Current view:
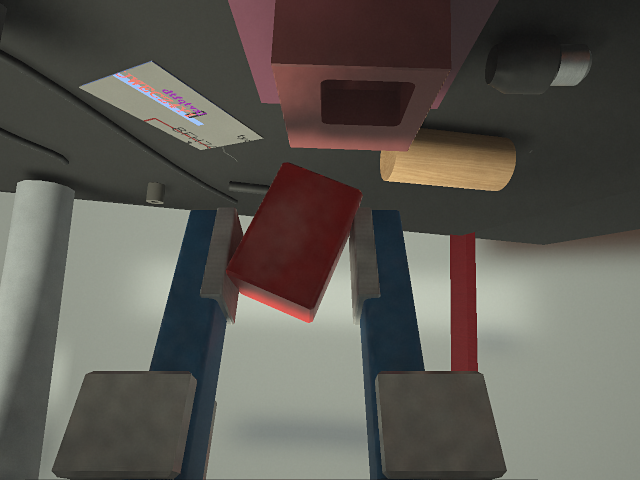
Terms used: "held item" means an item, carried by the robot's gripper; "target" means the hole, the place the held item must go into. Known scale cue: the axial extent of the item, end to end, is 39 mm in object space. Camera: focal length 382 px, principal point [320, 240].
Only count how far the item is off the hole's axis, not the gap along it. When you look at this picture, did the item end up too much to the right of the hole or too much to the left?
left
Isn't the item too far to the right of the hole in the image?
No
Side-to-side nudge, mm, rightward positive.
13 mm
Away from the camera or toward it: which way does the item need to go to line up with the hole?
toward
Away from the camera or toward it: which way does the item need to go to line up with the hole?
toward
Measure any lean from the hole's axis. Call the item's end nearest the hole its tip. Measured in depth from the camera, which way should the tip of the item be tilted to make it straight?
Toward the camera
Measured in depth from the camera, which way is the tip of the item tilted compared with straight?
Away from the camera
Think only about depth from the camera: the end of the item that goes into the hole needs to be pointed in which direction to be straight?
Toward the camera
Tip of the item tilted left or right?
Right
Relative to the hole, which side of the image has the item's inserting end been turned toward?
Right
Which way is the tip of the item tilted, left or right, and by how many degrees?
Right, 20 degrees
